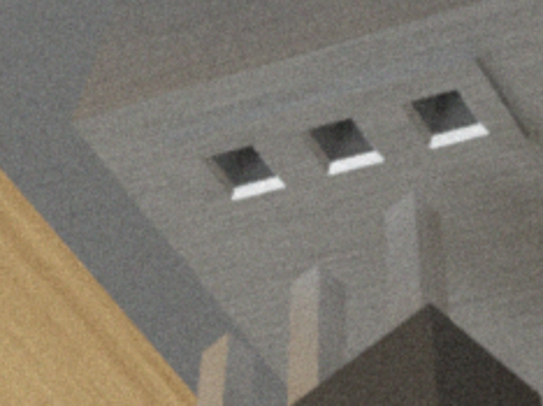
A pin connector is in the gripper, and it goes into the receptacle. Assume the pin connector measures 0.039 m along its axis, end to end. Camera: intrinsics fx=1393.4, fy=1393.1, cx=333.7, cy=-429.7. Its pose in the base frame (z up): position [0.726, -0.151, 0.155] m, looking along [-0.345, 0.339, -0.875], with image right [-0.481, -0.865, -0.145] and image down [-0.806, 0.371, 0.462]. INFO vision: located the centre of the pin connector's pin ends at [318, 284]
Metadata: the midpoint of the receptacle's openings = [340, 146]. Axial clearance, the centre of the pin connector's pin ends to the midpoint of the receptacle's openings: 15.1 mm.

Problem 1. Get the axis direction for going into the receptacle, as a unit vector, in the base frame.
[0.00, 0.00, -1.00]

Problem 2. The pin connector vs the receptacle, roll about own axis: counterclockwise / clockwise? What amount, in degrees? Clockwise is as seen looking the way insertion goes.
counterclockwise, 16 degrees

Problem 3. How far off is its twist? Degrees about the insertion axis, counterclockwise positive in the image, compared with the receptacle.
+16

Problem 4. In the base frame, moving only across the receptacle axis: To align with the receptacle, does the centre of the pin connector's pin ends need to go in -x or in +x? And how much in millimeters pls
+x, 0.7 mm

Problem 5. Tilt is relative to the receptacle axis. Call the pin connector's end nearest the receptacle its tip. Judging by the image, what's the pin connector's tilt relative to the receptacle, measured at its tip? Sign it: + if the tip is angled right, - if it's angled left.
-7°

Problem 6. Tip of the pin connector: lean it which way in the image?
Right

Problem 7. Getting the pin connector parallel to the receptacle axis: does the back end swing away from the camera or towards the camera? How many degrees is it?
away, 11 degrees

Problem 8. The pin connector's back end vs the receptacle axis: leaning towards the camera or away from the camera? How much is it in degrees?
towards, 11 degrees

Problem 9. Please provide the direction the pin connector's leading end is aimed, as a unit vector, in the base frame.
[-0.08, 0.21, -0.98]

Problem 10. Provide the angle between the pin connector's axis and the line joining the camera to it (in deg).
45 degrees

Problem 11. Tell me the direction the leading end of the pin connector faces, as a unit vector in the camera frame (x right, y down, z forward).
[0.00, -0.31, 0.95]

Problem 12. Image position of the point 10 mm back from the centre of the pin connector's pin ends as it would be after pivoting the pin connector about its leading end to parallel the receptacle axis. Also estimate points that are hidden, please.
[301, 388]

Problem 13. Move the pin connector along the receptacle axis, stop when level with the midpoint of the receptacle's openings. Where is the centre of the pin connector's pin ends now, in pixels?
[341, 151]

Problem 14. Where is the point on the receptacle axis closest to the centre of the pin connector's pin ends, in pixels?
[317, 279]
